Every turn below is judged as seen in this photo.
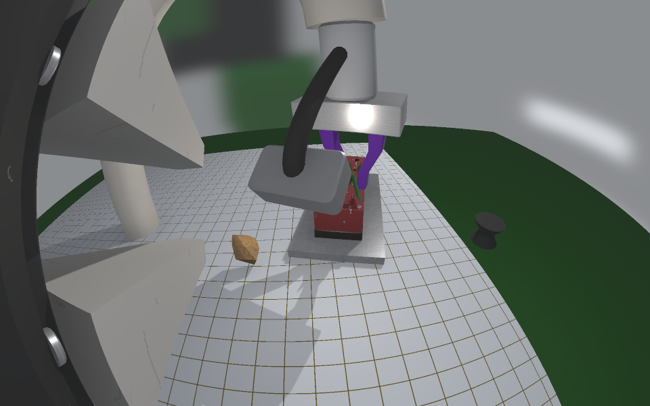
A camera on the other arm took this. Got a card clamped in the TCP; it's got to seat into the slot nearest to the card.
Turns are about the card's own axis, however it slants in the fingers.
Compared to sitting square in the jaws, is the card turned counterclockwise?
Yes
